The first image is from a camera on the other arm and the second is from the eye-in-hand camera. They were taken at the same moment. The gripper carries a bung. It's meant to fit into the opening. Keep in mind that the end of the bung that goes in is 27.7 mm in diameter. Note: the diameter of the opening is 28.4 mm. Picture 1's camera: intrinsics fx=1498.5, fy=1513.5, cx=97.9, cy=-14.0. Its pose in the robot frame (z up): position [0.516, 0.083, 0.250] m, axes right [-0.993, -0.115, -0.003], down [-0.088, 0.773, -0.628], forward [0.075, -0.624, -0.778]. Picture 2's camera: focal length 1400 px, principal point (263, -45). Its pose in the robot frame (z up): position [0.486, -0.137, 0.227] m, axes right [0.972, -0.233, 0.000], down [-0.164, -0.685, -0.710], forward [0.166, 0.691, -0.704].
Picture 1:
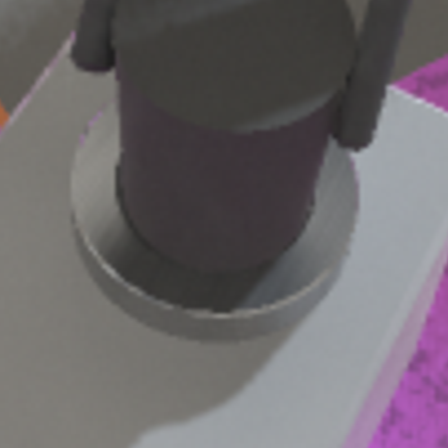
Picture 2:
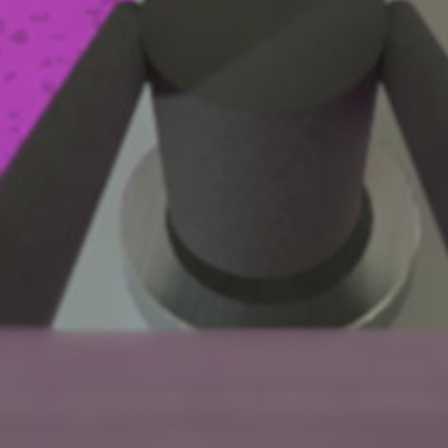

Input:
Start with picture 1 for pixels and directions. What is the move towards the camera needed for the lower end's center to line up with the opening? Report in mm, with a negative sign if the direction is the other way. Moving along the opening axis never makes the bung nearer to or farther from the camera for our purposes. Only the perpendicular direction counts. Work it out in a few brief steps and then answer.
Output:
Picture 1: lower end at (216, 186), opening at (214, 182)
Picture 2: lower end at (263, 194), opening at (269, 213)
Let g be the gap along the axis, d the offset away from picture 1's camera, and s the offset to the right in picture 1
s ≈ 0.4 mm
In picture 1 it looks -0.5 mm out along the axis: 0.53 g + 0.85 d = -0.5
In picture 2 it looks 2.5 mm out along the axis: 0.57 g - 0.8 d - 0.17 s = 2.5
Solving: g = 2.0 mm, d = -1.8 mm
So: -1.8
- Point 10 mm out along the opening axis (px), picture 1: (219, 143)
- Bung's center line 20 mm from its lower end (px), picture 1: (226, 104)
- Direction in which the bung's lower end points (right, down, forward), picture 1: [0.00, 0.63, 0.78]
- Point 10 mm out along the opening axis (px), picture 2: (269, 169)
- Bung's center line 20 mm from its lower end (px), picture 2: (263, 101)
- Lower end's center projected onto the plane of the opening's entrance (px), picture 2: (263, 203)
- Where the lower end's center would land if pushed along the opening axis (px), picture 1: (216, 194)

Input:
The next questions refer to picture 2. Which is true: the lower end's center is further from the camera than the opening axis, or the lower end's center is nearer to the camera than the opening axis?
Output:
Further
